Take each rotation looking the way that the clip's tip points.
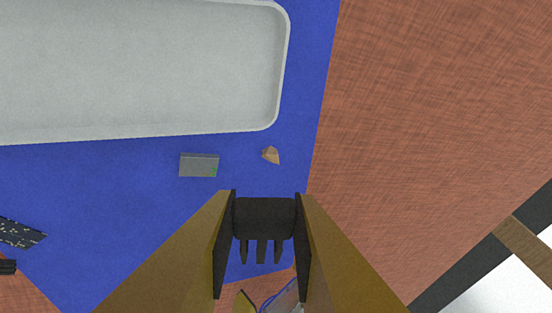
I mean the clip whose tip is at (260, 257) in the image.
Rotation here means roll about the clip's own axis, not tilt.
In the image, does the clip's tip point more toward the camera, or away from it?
away
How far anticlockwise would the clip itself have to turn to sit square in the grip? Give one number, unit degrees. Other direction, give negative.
-4
